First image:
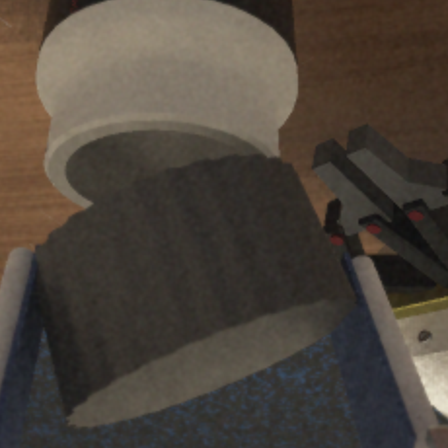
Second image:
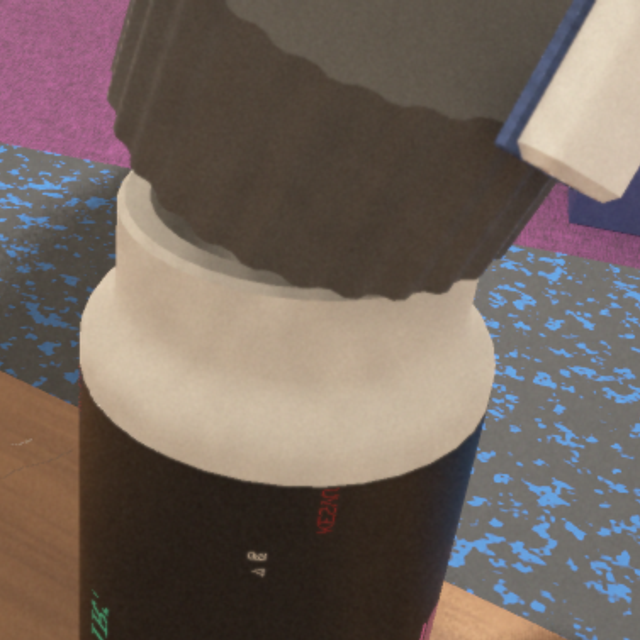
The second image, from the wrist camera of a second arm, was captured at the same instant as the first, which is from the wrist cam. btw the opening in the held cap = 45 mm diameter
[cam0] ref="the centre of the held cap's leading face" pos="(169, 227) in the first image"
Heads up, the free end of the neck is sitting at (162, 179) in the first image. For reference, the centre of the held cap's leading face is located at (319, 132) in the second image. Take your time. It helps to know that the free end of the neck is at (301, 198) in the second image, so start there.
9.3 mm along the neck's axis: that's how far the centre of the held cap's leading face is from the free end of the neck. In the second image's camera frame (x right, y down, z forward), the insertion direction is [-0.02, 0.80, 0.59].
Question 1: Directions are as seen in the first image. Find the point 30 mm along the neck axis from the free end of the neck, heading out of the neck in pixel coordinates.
(152, 348)
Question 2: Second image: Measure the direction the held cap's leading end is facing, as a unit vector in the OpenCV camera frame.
[-0.23, 0.57, 0.79]
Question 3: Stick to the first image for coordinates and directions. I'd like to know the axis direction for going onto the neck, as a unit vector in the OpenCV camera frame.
[0.03, -0.79, 0.61]
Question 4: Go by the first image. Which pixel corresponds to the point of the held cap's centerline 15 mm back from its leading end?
(198, 308)
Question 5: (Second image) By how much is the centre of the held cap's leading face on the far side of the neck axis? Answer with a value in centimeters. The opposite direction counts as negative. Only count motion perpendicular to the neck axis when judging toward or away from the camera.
-0.14
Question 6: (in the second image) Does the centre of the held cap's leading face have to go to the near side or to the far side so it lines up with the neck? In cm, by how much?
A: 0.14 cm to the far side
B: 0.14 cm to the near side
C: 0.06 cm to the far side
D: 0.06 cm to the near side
A
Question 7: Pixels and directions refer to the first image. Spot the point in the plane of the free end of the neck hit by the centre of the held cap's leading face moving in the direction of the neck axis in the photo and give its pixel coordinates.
(171, 180)
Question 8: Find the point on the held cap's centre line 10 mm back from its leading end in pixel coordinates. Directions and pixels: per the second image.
(353, 62)
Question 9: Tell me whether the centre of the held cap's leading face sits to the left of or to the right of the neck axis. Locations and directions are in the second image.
Right
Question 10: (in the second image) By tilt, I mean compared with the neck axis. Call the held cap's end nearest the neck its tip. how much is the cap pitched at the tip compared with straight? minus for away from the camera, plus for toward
-16°
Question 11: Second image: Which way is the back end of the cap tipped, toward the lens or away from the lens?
Toward the lens
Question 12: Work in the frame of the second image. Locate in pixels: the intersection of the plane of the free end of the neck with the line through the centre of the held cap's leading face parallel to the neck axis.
(310, 205)
